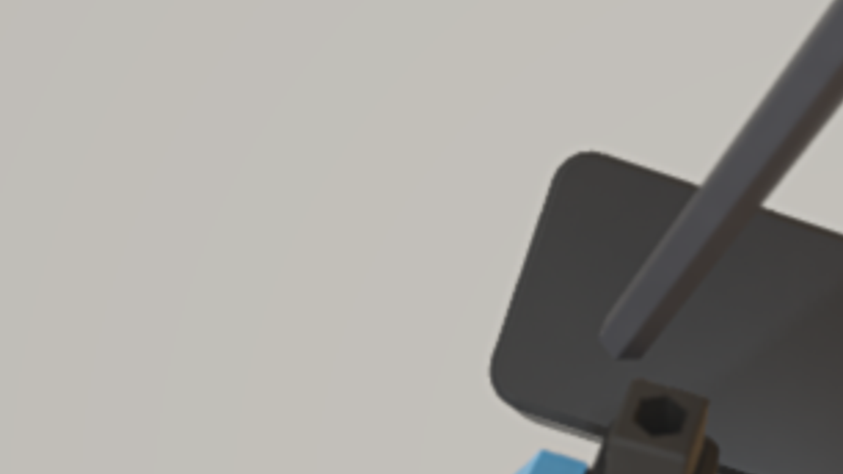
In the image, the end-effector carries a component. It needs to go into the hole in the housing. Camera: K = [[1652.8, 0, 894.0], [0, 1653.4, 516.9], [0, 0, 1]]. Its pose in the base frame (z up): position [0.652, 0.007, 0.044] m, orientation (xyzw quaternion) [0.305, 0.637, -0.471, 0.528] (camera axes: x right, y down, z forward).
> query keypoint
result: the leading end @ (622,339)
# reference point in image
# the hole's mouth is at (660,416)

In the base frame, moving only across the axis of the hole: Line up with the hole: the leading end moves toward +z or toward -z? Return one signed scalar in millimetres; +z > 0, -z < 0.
-4
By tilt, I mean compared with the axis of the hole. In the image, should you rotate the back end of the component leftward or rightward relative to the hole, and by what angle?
Leftward, 16°
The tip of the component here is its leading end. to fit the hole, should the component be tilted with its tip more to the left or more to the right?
right
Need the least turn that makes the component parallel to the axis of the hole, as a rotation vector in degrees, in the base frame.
[9, 17, 9]
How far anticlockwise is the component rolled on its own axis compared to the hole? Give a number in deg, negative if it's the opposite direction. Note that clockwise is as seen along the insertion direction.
2
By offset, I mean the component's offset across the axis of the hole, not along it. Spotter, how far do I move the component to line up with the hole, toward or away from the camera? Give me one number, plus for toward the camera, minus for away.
+2 mm
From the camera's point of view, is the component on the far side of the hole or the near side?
The far side
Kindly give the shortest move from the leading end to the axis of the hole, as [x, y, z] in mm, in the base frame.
[0.6, 1.0, -3.8]
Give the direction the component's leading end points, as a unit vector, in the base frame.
[0.74, -0.58, 0.35]
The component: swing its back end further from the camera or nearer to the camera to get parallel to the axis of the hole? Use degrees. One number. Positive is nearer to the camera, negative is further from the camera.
-13
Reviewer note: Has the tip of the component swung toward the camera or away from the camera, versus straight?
The tip has swung 13° away from the camera.
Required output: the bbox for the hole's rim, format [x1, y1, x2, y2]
[632, 395, 687, 437]
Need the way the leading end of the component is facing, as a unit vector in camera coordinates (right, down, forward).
[-0.46, 0.34, 0.82]
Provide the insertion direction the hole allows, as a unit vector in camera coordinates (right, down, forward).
[-0.19, 0.59, 0.78]
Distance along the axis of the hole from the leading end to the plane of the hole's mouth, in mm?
6 mm
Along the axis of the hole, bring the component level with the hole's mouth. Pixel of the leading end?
(617,390)
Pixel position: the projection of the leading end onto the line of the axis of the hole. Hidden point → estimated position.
(666,365)
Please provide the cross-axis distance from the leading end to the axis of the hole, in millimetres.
4 mm
